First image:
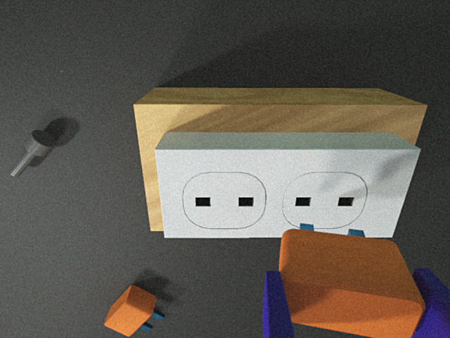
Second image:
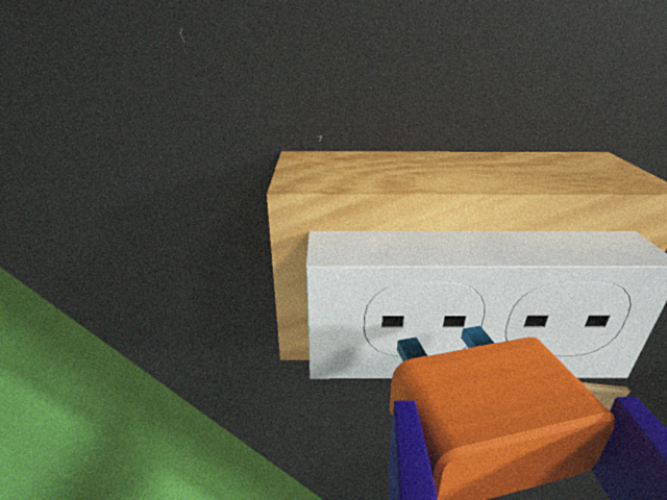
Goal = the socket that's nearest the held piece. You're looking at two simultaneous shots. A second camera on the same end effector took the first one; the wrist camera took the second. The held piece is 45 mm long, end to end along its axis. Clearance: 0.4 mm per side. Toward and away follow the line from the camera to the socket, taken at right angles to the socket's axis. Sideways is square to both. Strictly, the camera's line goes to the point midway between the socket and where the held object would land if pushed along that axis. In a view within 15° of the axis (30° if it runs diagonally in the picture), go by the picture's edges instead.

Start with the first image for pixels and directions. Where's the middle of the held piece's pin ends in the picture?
[330, 229]
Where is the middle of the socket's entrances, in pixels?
[324, 201]
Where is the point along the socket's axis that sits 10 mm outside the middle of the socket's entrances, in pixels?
[331, 213]
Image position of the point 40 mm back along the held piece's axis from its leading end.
[343, 300]
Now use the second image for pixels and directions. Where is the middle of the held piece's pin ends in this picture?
[438, 336]
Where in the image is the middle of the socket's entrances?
[423, 321]
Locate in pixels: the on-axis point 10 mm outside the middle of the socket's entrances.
[429, 341]
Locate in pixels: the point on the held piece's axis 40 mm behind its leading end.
[513, 447]
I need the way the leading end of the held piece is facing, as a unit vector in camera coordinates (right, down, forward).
[-0.23, -0.48, 0.85]
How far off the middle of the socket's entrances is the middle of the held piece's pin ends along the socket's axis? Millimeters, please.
14.5 mm
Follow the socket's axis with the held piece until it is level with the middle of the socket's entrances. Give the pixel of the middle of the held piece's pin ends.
[428, 308]
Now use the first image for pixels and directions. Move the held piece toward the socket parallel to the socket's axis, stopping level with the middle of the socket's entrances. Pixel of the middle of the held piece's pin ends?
[320, 211]
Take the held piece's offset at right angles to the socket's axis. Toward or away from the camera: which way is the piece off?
Away from the camera
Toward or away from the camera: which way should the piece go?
Toward the camera
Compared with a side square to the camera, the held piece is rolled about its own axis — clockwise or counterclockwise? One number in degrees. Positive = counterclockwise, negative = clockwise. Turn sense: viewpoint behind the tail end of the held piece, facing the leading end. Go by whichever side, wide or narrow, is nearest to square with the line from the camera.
-16
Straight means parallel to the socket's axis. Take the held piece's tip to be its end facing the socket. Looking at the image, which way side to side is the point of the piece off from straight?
Right
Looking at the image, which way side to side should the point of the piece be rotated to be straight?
Left
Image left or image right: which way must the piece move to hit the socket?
Image right
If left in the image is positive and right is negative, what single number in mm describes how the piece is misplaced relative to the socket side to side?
+4.3 mm
